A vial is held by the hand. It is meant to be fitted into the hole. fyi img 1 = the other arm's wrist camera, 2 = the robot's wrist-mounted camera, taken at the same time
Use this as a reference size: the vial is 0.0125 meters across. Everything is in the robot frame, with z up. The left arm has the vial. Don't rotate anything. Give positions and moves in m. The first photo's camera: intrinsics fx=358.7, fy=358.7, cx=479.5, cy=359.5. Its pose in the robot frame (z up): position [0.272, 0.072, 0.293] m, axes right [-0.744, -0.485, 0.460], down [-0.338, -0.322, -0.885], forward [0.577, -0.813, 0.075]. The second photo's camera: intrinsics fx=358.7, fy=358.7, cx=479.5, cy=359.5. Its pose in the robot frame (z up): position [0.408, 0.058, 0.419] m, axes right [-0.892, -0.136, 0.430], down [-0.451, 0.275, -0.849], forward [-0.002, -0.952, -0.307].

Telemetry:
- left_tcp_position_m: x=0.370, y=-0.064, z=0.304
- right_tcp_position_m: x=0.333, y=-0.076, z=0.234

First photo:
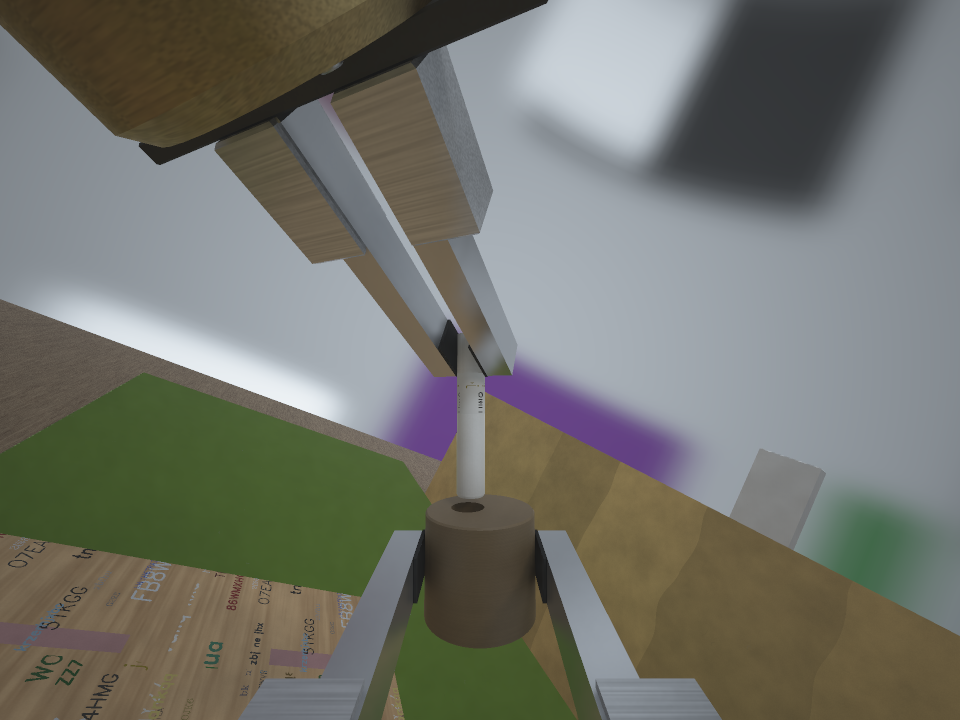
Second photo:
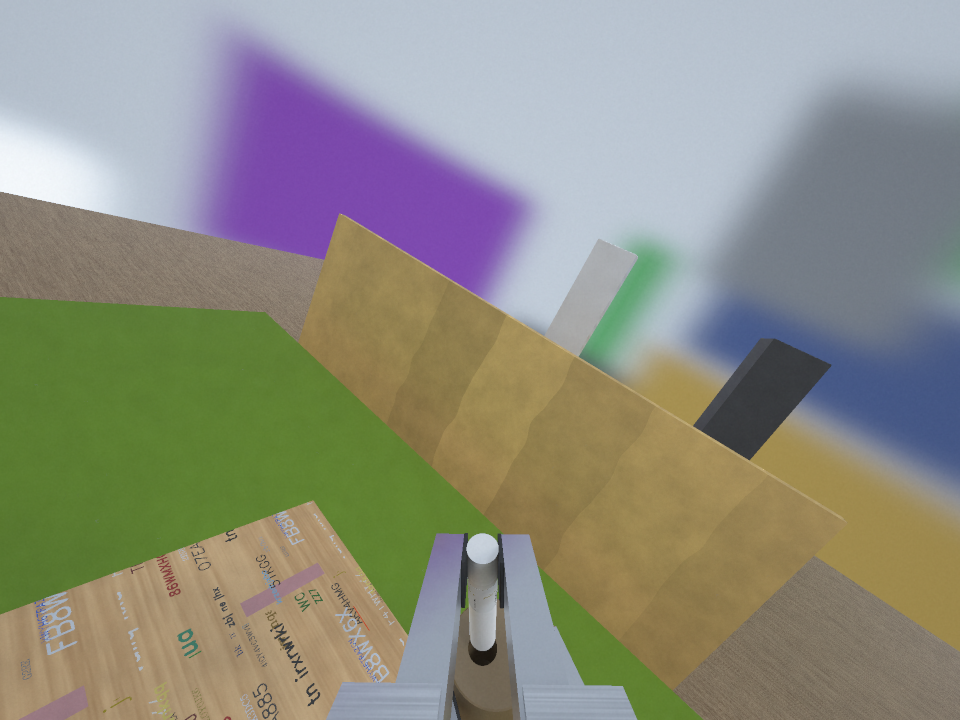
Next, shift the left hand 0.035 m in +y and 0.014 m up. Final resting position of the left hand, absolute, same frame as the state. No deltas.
x=0.370, y=-0.029, z=0.318
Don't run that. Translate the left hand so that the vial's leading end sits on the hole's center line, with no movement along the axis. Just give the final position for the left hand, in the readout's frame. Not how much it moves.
x=0.369, y=-0.061, z=0.304
